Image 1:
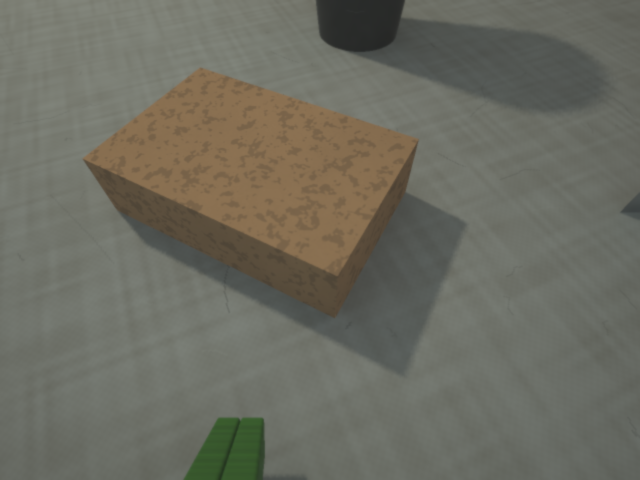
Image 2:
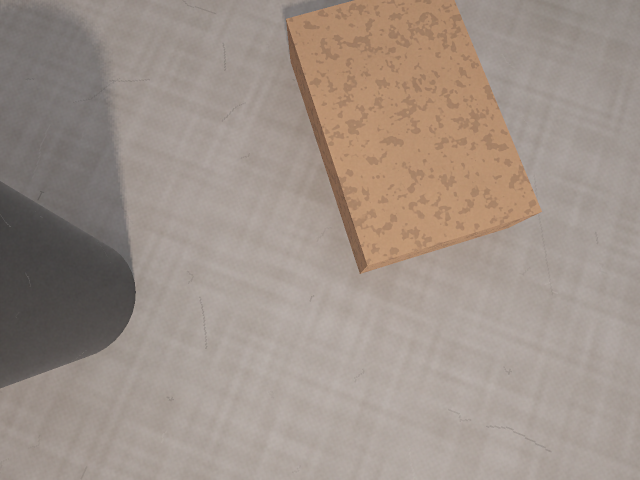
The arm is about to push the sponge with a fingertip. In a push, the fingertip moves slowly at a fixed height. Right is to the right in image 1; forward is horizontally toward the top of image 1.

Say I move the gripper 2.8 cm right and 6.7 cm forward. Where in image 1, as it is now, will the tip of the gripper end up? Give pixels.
[337, 236]

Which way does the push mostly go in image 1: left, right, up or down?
up

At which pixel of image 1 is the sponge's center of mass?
[258, 176]

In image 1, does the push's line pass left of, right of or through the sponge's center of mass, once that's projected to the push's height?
Right of it

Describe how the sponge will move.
It slides, and turns counterclockwise by about 20° (seen from above).

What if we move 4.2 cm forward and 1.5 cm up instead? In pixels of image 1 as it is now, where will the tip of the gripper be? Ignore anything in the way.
[249, 272]
